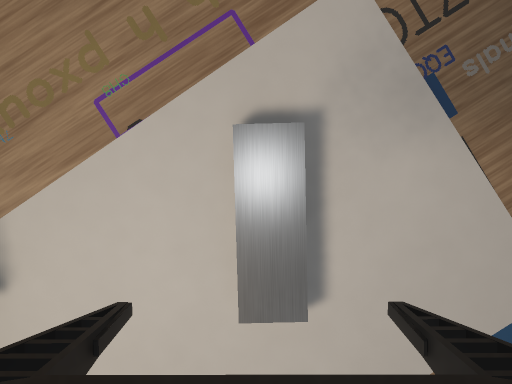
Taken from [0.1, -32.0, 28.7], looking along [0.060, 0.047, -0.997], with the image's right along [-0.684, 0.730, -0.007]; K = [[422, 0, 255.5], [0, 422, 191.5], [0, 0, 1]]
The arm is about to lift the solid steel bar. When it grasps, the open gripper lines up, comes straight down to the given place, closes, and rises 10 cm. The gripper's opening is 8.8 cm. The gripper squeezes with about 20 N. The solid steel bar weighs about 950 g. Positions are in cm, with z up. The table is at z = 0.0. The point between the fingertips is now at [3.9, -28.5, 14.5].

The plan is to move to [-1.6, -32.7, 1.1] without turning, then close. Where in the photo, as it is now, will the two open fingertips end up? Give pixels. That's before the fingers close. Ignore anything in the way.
[201, 132] and [337, 131]

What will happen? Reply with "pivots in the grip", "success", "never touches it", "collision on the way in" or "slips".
pivots in the grip

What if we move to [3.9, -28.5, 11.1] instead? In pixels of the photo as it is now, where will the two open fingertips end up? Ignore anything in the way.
[156, 280] and [363, 280]

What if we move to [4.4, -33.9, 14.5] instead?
[2, 213] and [261, 212]
